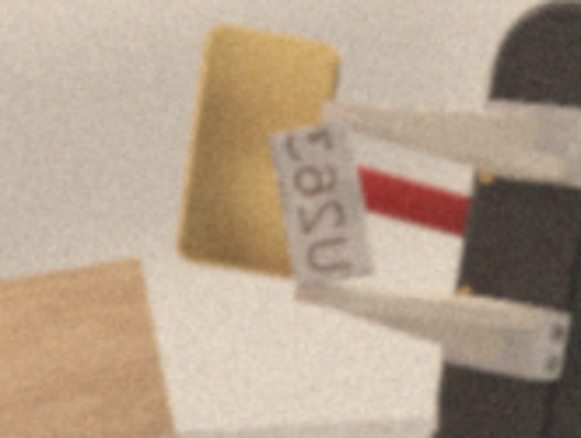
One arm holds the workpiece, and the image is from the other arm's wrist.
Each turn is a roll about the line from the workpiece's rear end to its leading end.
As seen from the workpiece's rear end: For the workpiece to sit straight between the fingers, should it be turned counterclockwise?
Yes
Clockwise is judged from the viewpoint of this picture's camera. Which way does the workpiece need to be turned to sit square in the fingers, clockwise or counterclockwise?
Clockwise
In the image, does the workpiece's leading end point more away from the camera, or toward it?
Toward
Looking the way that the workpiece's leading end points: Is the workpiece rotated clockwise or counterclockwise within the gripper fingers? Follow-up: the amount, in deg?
Clockwise, 19°
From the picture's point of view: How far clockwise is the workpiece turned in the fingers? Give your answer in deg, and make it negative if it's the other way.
-19
